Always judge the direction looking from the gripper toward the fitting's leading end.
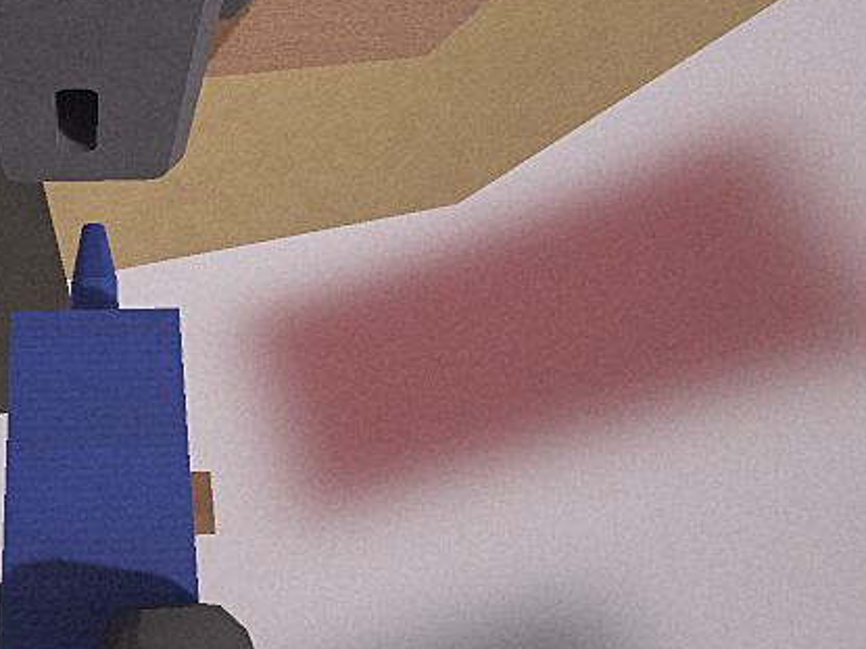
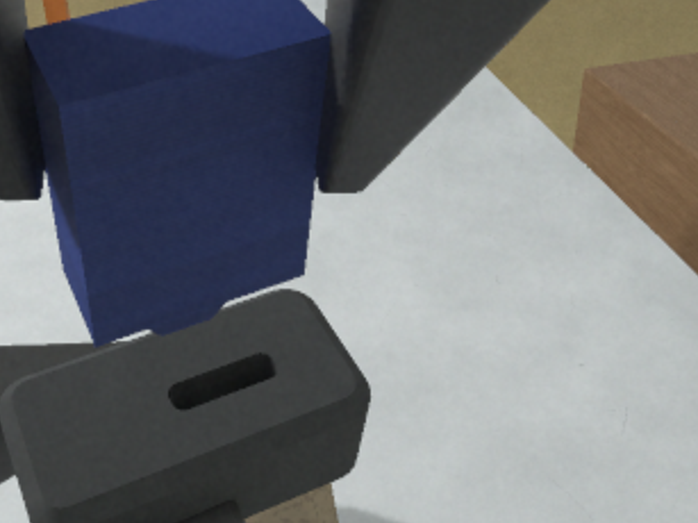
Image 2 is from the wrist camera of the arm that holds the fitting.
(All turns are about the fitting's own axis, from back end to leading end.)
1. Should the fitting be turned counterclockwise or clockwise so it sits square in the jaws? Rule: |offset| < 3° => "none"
clockwise
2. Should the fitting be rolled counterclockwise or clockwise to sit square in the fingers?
clockwise
